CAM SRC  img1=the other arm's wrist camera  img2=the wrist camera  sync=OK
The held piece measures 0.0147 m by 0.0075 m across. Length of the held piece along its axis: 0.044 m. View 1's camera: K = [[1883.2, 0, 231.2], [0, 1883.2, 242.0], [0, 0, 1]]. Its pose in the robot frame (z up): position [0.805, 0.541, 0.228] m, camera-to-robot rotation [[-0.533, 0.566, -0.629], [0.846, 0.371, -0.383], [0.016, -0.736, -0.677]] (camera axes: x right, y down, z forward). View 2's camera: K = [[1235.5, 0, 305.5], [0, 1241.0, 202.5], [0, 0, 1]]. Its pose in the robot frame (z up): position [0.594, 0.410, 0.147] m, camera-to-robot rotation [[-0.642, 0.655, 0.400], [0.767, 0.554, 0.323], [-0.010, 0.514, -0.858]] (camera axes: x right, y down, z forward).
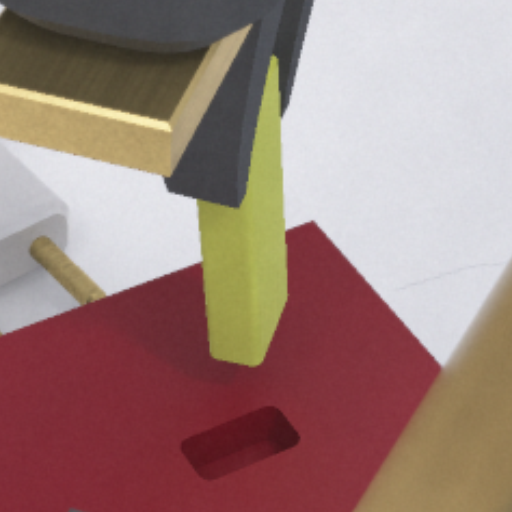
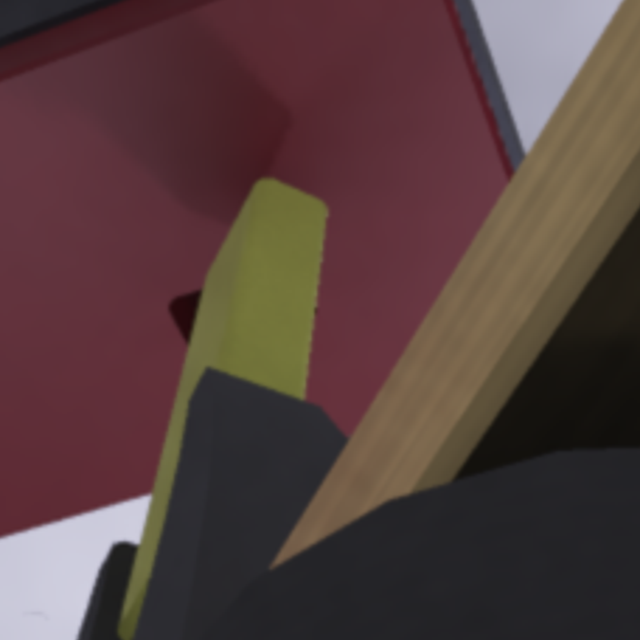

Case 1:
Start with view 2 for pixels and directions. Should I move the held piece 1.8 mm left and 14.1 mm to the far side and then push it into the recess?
Not yet. Swing the held piece's rear end 4° right and 2° to the near side, pivoting on its tip. Turn it 43° clockwise, as seen from its rear end. Then make that move, and slide it straight in.

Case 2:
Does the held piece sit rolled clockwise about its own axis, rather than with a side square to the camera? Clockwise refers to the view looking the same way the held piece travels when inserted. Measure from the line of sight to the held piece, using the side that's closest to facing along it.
Yes
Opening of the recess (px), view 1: (240, 442)
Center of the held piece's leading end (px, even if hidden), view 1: (249, 327)
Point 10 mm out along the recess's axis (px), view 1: (241, 391)
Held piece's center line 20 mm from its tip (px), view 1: (243, 224)
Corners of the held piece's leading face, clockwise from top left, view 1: (243, 291), (282, 298), (255, 366), (216, 358)
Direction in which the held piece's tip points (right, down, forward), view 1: [0.05, 0.70, 0.71]
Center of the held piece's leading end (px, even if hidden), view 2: (266, 240)
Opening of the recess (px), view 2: (242, 309)
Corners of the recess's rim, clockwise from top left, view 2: (163, 301), (294, 258), (321, 316), (193, 357)
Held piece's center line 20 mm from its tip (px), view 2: (240, 374)
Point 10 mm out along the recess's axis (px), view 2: (237, 366)
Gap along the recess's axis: 7.7 mm
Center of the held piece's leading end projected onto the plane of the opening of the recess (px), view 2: (269, 200)
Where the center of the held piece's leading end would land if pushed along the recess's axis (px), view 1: (248, 366)
